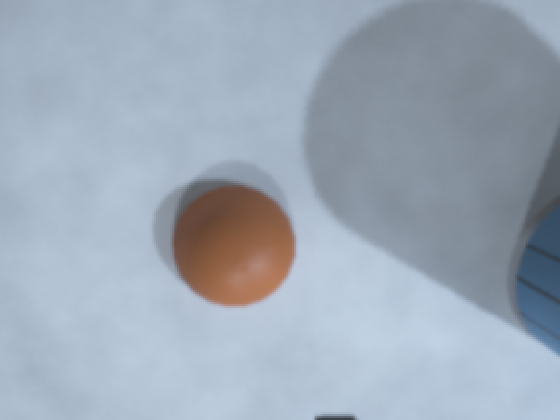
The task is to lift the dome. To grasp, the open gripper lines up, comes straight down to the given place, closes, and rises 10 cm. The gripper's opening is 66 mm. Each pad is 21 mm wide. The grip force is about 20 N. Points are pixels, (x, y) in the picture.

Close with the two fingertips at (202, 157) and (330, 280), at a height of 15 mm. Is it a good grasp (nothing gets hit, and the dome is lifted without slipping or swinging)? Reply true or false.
false
